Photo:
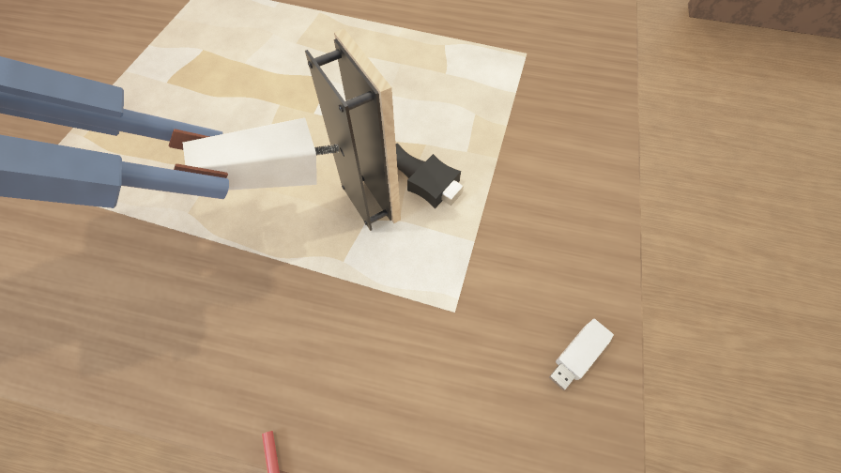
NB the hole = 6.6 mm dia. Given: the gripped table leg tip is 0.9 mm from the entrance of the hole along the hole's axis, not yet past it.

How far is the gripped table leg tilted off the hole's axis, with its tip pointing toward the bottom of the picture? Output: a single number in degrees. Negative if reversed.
16

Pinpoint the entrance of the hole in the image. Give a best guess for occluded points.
(342, 152)

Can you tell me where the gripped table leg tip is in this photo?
(338, 148)

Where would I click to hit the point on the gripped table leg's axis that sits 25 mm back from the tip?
(299, 153)

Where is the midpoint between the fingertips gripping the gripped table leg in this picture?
(222, 164)

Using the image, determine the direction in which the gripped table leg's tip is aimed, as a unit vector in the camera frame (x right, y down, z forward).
[0.92, -0.20, 0.33]

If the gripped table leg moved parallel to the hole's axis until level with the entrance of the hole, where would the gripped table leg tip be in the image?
(339, 147)

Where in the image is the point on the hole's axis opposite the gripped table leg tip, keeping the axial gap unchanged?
(341, 152)

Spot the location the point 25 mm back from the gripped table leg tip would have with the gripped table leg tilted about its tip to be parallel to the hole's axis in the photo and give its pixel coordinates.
(303, 163)

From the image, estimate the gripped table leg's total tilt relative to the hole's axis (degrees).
16 degrees

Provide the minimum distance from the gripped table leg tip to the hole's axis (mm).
4.2 mm
